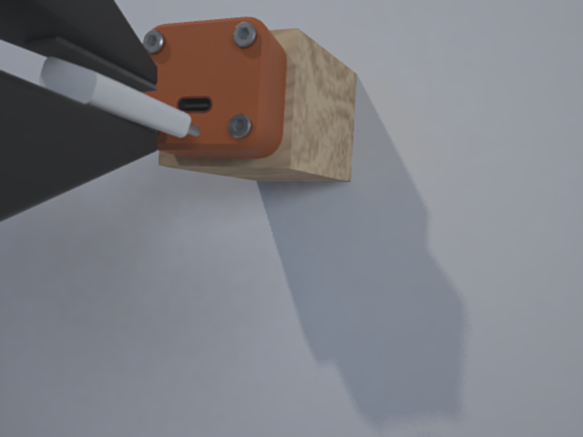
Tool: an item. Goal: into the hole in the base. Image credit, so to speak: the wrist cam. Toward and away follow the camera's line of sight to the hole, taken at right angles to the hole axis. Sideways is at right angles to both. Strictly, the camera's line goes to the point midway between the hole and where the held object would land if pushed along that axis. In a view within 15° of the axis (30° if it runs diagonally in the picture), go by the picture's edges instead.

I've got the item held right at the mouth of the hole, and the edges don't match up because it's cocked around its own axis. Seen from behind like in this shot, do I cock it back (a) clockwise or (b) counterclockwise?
b
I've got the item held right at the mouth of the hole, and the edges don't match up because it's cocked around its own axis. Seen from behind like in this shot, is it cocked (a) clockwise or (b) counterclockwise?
a
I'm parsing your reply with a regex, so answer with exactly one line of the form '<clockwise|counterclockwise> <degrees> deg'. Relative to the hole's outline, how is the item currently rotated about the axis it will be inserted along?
clockwise 18 deg
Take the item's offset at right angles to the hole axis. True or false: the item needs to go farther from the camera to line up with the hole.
True
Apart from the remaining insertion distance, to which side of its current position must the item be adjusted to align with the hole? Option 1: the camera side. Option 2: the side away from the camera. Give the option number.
2
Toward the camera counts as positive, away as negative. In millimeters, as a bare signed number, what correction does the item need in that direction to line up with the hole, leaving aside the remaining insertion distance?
-4
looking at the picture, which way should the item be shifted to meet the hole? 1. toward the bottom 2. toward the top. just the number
2
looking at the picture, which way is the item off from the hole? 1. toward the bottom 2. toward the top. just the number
1
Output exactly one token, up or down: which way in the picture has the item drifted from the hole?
down
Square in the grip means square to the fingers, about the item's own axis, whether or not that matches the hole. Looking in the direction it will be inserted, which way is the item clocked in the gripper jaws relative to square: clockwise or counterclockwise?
Clockwise
